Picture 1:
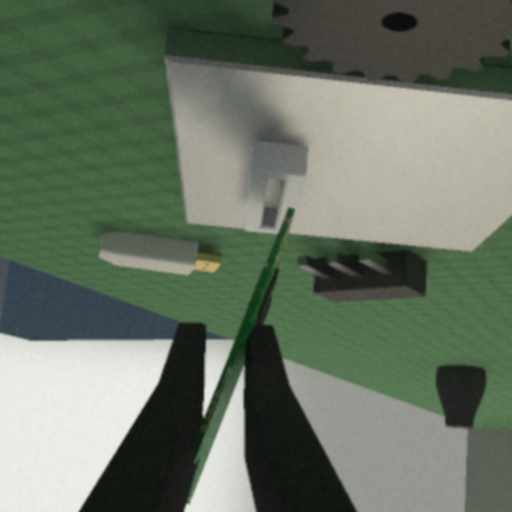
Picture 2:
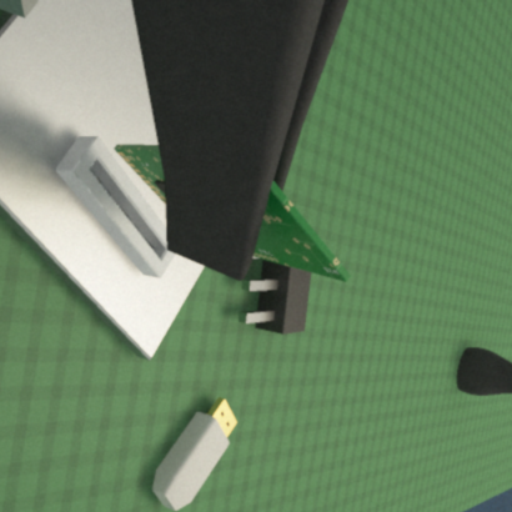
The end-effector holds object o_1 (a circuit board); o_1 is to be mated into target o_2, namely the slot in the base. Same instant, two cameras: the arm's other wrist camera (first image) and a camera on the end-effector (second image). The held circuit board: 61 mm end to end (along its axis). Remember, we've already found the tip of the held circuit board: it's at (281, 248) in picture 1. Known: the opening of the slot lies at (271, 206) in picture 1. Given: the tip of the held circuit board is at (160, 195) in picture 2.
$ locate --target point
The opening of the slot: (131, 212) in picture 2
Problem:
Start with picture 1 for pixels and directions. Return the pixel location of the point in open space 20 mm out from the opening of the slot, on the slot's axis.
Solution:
(265, 284)
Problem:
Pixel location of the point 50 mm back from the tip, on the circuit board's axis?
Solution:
(207, 434)
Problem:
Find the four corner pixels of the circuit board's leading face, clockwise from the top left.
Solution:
(288, 206), (295, 208), (276, 284), (270, 282)
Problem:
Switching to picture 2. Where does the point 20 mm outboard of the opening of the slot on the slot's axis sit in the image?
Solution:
(186, 217)
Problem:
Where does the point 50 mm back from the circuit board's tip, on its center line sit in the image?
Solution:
(265, 212)
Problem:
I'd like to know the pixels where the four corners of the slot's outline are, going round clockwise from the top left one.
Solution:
(98, 158), (167, 249), (161, 259), (90, 169)
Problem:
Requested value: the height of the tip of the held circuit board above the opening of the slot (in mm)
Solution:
12 mm
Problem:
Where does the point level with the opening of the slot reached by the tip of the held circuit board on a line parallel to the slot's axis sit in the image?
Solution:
(129, 192)
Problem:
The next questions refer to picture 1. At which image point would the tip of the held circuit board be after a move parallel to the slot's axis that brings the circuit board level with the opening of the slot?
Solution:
(285, 201)
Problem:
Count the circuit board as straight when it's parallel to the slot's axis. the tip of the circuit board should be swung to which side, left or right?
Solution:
left
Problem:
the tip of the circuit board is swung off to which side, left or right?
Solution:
right
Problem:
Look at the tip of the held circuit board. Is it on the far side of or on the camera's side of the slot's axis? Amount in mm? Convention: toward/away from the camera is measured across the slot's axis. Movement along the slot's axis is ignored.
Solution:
camera's side, 4 mm
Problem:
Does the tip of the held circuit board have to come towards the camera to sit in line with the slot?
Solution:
no
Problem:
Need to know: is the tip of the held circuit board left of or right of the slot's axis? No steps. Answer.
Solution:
right
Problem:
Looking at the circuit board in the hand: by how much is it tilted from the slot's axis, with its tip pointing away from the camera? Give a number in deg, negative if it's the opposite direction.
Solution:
16.6
